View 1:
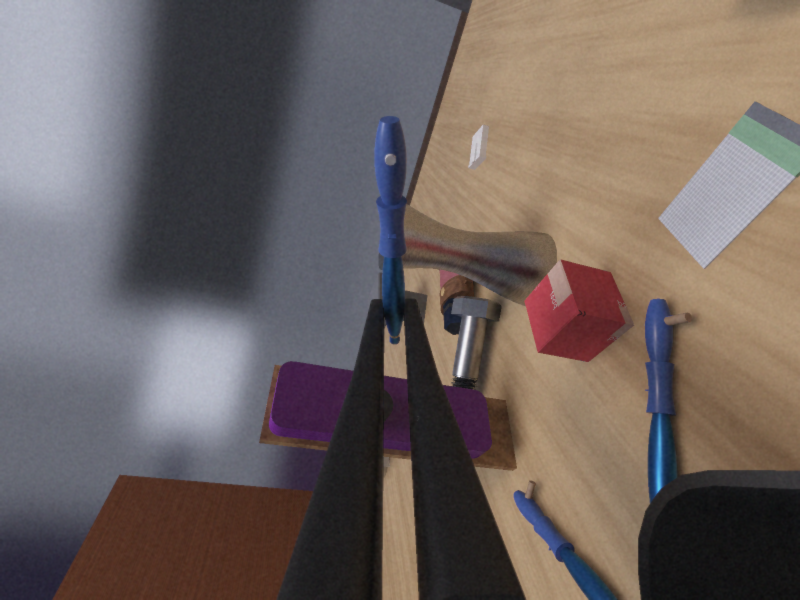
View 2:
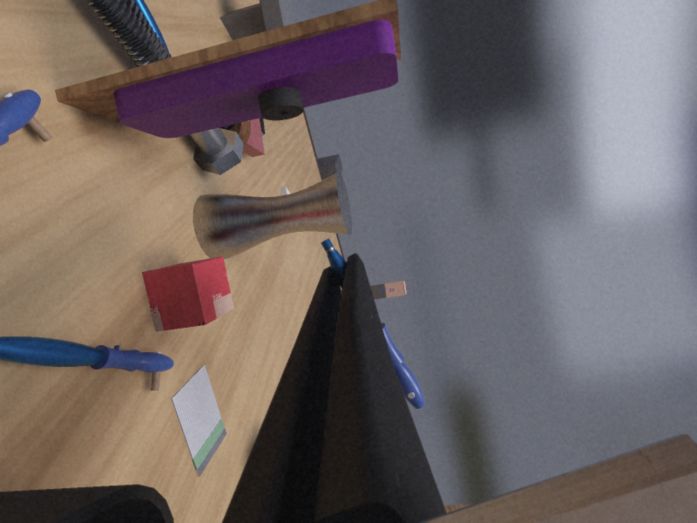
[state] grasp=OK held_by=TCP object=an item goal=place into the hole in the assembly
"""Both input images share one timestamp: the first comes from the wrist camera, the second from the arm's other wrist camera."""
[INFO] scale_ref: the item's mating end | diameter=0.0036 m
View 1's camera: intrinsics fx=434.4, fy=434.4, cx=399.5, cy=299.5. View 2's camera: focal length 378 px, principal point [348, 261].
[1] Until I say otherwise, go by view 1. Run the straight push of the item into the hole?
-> No. Tilt the item's rear end 18.6° right and 8.5° toward the bottom of the picture, pivoting on its tip. Shift the item 7.1 mm right and 1.0 mm toward the bottom of the picture. Then guide it straight in.
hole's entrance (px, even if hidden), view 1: [376, 403]
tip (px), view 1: [394, 340]
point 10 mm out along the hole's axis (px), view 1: [383, 393]
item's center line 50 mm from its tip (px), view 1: [391, 218]
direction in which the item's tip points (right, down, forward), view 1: [0.01, 0.73, 0.68]
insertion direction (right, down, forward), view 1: [-0.32, 0.59, 0.74]
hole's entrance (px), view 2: [282, 113]
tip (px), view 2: [324, 240]
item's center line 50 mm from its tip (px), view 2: [388, 351]
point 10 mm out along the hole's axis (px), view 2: [287, 141]
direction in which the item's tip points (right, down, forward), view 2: [-0.49, -0.86, -0.16]
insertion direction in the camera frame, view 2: [-0.17, -0.98, -0.07]
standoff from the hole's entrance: 47.9 mm
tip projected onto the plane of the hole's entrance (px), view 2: [302, 109]
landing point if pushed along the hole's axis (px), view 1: [360, 398]
